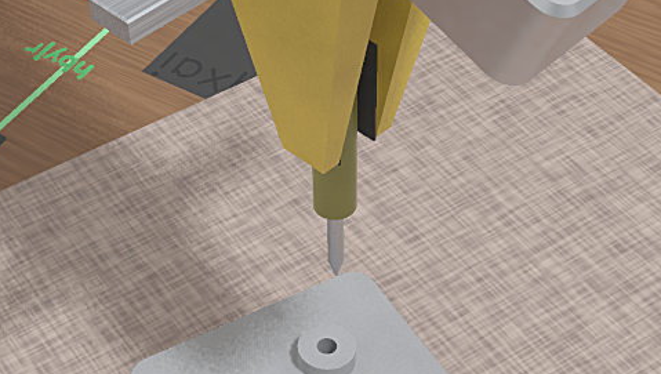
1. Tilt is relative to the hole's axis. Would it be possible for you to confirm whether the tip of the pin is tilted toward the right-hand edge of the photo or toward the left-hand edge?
It is tilted toward the right-hand edge.
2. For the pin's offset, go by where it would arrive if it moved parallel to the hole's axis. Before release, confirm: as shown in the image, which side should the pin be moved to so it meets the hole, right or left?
Left
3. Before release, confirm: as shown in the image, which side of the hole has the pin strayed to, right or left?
Right
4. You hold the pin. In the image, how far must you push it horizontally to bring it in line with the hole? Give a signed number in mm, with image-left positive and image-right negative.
+1.6 mm
